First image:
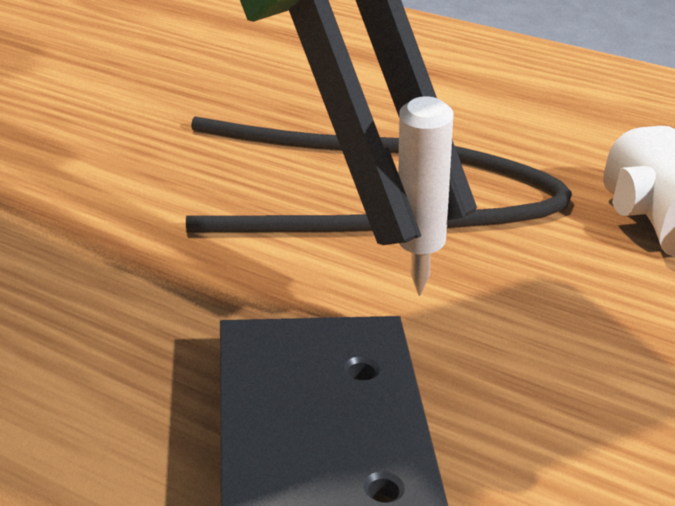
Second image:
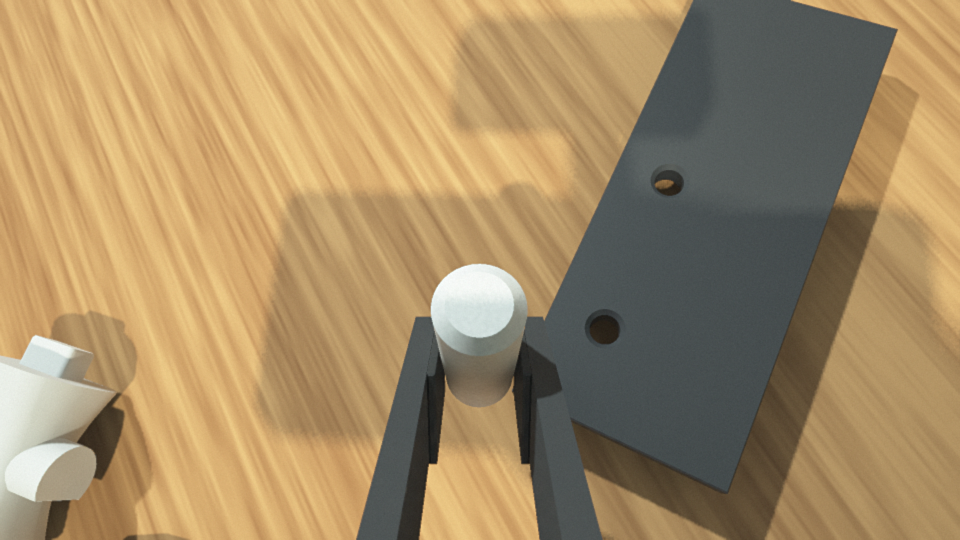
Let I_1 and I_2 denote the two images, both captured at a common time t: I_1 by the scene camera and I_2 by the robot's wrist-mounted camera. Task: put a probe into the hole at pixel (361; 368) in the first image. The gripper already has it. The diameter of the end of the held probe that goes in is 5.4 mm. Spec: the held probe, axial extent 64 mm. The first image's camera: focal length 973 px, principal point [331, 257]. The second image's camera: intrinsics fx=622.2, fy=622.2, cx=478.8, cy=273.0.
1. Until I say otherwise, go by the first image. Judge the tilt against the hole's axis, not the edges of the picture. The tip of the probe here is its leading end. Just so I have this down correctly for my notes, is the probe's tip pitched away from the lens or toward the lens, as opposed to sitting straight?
Away
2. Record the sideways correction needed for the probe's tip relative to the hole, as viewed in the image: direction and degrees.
Left, 4°
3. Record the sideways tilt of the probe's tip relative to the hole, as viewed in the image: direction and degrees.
Right, 4°
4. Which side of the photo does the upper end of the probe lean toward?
The left.
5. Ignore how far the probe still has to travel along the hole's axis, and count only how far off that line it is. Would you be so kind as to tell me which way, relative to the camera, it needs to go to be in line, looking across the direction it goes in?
Toward the camera
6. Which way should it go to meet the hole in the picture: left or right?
Left
